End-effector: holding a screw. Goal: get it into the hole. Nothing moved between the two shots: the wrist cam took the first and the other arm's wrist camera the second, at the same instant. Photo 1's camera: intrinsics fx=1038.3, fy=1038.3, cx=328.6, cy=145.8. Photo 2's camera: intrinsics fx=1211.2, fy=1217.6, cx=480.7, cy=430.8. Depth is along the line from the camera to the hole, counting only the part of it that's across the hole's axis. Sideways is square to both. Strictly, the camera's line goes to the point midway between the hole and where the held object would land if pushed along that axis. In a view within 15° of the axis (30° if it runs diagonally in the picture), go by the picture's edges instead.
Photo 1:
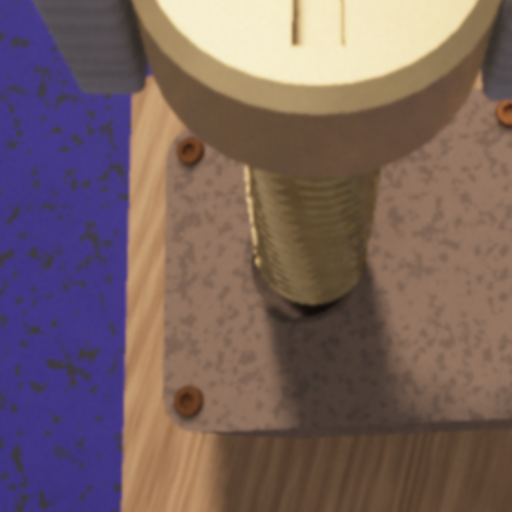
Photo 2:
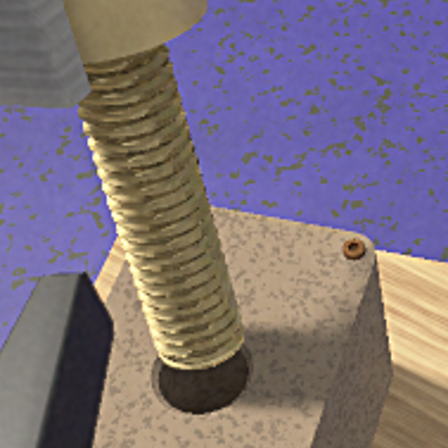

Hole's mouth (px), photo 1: (301, 260)
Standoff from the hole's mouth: 5.8 mm
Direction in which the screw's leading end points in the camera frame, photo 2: [0.09, 0.74, 0.66]
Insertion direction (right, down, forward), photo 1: [0.28, 0.28, 0.92]
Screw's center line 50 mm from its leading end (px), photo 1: (314, 123)
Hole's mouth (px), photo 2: (202, 372)
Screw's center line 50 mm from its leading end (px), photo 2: (140, 140)
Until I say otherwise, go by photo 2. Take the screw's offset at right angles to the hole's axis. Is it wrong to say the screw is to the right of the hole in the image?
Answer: No
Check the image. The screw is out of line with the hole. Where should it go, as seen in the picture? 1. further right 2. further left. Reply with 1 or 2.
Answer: 2
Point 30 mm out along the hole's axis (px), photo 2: (170, 293)
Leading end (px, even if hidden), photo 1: (312, 252)
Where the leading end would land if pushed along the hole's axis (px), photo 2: (207, 358)
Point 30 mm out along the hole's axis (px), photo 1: (243, 226)
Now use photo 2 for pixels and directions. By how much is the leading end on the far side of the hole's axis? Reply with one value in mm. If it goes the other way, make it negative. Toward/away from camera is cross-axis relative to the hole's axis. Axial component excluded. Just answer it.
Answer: +3.0
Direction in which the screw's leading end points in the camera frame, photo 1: [-0.02, 0.44, 0.90]
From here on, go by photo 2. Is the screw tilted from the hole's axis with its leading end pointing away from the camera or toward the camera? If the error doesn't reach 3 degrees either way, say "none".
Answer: Toward
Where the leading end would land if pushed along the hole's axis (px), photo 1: (321, 258)
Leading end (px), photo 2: (202, 344)
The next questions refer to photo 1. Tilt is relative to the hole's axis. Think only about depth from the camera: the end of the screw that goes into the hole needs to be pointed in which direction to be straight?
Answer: Toward the camera
